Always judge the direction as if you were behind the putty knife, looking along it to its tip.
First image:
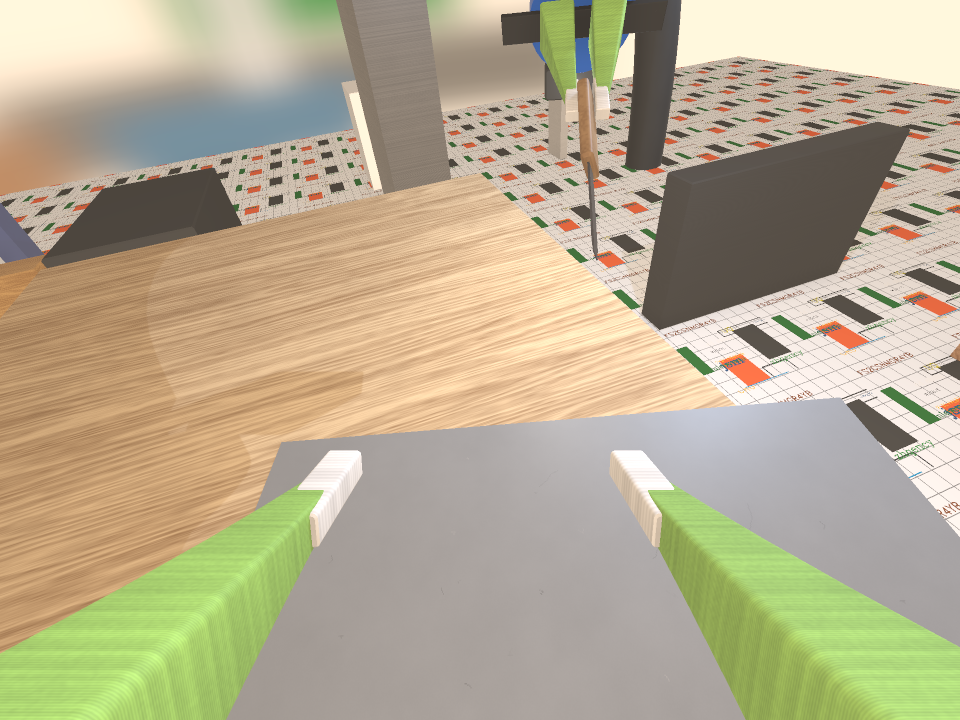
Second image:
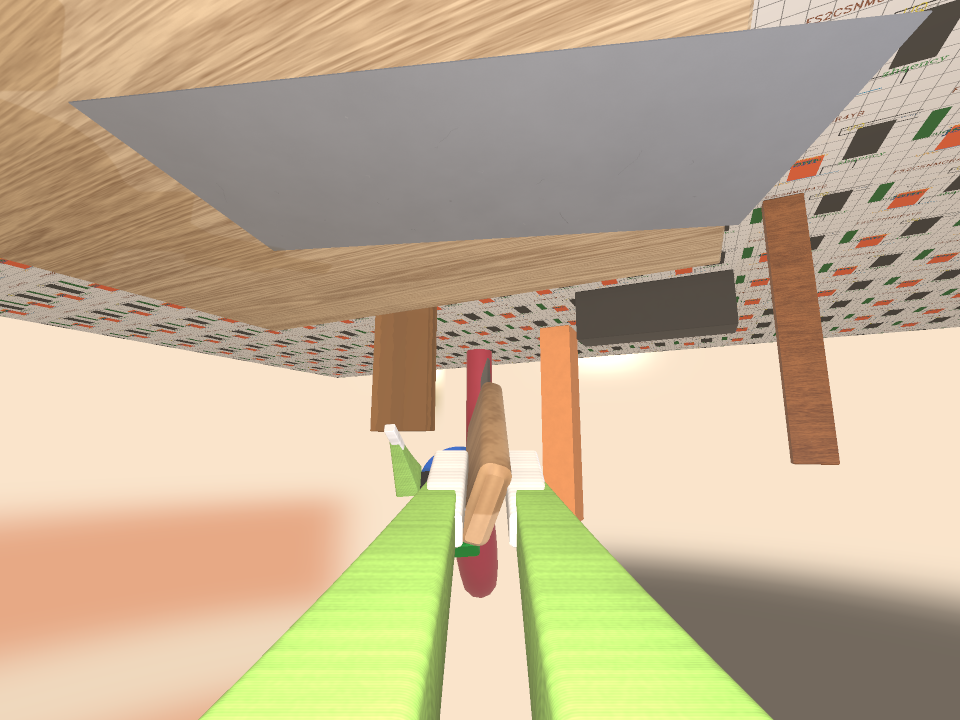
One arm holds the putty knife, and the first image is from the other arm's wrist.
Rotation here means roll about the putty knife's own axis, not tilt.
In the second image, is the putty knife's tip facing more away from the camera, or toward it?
Away

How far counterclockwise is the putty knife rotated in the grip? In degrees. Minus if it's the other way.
-18
